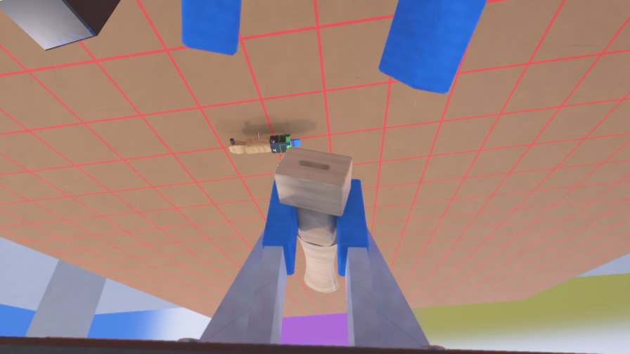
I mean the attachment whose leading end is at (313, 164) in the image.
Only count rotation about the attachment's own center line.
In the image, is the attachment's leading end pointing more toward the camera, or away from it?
Toward
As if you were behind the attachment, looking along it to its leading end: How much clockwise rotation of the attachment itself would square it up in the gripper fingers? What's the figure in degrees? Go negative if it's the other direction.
+16
